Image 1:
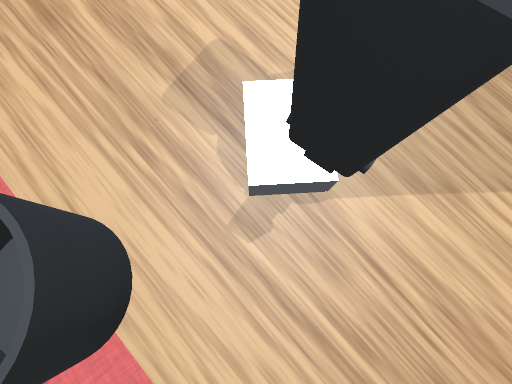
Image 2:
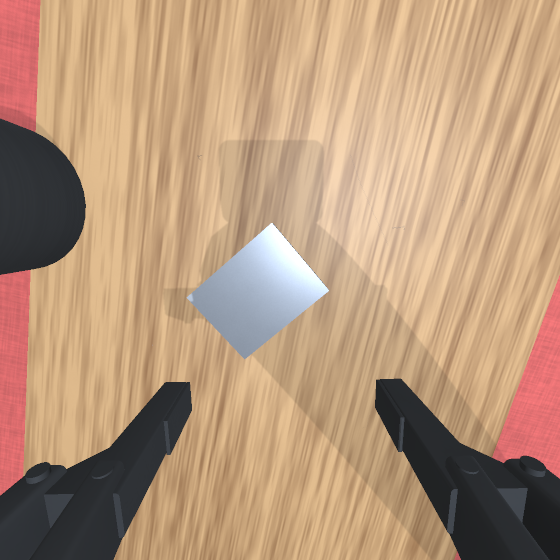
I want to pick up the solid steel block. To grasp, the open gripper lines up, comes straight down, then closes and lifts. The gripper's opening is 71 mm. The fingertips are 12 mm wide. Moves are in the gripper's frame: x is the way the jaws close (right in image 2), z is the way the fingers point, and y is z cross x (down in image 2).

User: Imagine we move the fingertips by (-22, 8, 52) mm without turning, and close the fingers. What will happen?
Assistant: The fingers miss it, and close on air.
